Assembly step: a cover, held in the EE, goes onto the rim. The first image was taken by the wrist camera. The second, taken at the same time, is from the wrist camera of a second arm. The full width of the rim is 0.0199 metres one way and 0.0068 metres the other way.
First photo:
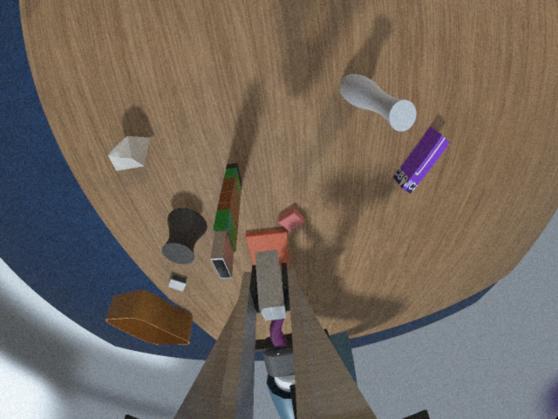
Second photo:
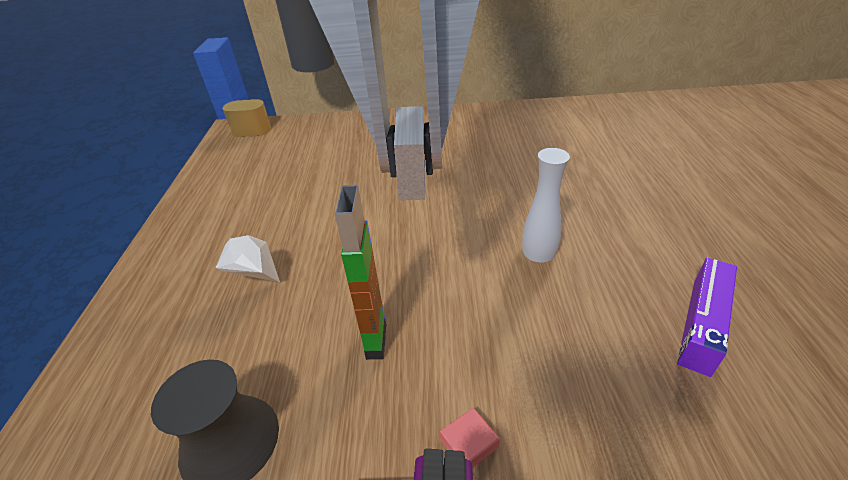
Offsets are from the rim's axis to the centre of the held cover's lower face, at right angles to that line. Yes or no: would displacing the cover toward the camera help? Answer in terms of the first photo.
No

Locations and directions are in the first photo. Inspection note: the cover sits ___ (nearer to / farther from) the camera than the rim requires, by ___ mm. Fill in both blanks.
Nearer to, 12 mm

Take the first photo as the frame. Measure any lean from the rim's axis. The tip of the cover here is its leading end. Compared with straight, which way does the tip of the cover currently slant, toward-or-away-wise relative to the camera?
Toward the camera

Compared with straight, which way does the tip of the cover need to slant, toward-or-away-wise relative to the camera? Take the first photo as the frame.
Away from the camera

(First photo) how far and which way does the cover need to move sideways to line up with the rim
24 mm left

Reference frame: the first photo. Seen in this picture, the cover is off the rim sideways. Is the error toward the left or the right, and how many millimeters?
Toward the right, 24 mm

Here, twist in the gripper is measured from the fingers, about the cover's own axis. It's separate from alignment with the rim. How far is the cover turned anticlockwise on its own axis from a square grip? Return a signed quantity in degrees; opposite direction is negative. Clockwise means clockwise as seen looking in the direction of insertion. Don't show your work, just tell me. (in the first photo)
-0.4

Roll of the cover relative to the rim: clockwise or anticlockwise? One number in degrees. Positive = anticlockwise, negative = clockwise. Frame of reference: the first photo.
0.0

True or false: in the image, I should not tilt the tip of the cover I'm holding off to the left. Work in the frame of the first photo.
True

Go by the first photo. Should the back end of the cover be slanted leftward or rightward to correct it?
It should be slanted leftward.
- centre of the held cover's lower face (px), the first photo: (268, 262)
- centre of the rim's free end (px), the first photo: (221, 269)
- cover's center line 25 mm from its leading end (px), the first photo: (273, 310)
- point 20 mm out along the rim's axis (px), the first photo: (218, 302)
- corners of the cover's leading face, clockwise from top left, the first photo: (254, 251), (277, 249), (280, 270), (261, 272)
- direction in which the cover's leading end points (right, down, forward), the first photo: [-0.09, -0.73, 0.67]
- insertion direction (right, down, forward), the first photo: [-0.05, -0.64, 0.77]
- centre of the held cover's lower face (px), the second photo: (412, 180)
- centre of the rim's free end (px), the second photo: (346, 198)
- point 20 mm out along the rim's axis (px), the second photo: (337, 155)
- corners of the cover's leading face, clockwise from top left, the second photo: (400, 162), (424, 162), (425, 200), (398, 200)
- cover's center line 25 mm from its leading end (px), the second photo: (409, 129)
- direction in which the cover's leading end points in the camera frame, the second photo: [0.02, 0.65, 0.76]
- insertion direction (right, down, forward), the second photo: [0.06, 0.75, 0.66]
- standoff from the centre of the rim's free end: 3 mm
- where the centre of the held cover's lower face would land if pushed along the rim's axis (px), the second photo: (412, 186)
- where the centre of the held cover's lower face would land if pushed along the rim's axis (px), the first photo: (268, 257)

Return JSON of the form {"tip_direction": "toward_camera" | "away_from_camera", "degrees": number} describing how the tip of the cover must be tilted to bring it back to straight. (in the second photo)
{"tip_direction": "toward_camera", "degrees": 8.0}

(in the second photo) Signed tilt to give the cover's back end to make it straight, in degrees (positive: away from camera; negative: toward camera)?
+8.0°
